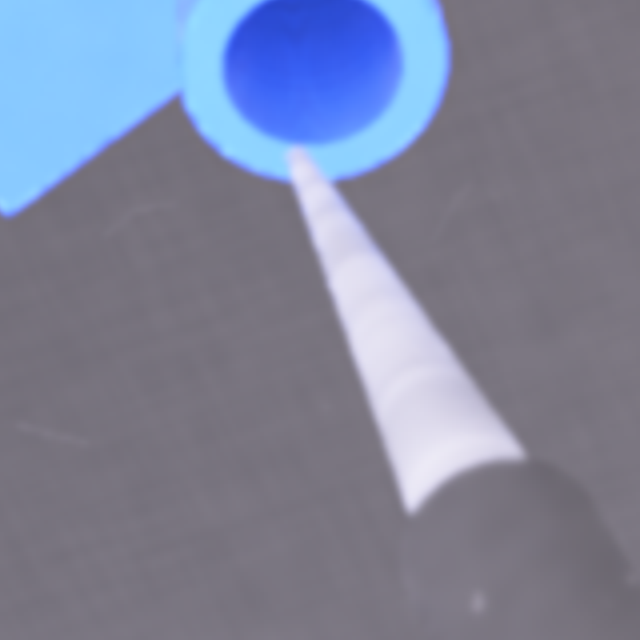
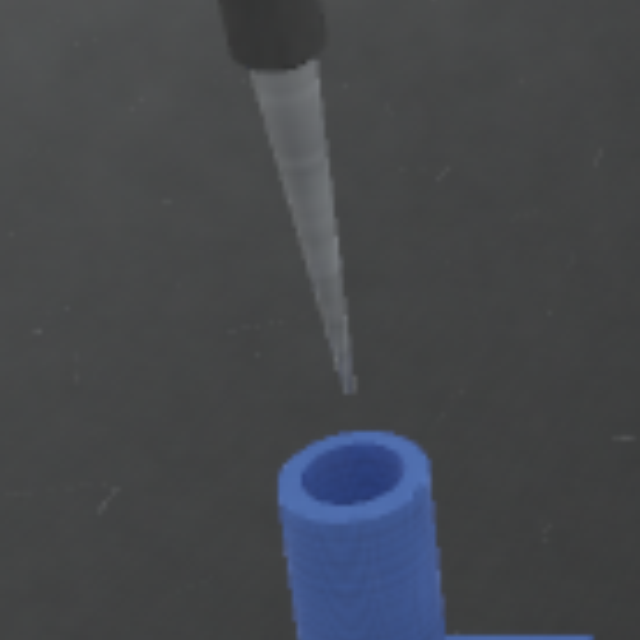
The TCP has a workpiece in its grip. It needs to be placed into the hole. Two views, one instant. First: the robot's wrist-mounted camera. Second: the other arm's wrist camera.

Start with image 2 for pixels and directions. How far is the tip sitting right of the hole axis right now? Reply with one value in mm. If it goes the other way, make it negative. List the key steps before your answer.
Tip at (349, 389), hole at (353, 473)
Gap along the axis ≈ 11.7 mm
Pushed straight in, it lands at (358, 463)
Its miss has a component of 5.8 px right
Scale that way ≈ 7.62 px/mm
Offset = 5.8 / 7.62 = 0.8 mm
=> +0.8
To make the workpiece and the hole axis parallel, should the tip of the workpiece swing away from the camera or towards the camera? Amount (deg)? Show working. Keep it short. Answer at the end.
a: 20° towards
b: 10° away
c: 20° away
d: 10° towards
If it were straight, the workpiece would be seen about 58° from end-on
It's seen about 48° from end-on
Its rear end leans 58 - 48 = 10° towards the camera, so its tip points away from the camera
=> d
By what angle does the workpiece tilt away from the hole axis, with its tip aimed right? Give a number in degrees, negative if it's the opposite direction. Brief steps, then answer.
Tip at (349, 389)
50 mm back along its center line: (284, 69)
If it were straight, that would be at (307, 36)
The difference has a component of 26.7 px left
At about 8.68 px/mm, that's 26.7 / 8.68 = 3.1 mm
Its rear end leans asin(3.1 / 50) = 4° that way, so its tip points right
=> +4
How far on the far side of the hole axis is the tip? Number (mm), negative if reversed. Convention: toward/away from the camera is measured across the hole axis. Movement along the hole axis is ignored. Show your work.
Image 2: tip at (349, 389), hole at (353, 473)
Image 1: tip at (297, 156), hole at (312, 66)
Let g be the gap along the axis, d the offset away from image 2's camera, and s the offset to the right in image 2
s ≈ 0.8 mm
In image 2 it looks 10.8 mm out along the axis: 0.82 g + 0.57 d = 10.8
In image 1 it looks -2.0 mm across the axis (right is positive): -0.68 d - 0.73 s = -2.0
Solving: g = 11.7 mm, d = 2.1 mm
=> +2.1
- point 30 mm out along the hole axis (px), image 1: (341, 276)
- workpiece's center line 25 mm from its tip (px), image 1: (377, 311)
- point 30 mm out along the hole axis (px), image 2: (329, 276)
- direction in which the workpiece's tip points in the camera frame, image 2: [0.05, 0.84, 0.54]
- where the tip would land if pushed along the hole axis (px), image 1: (288, 81)
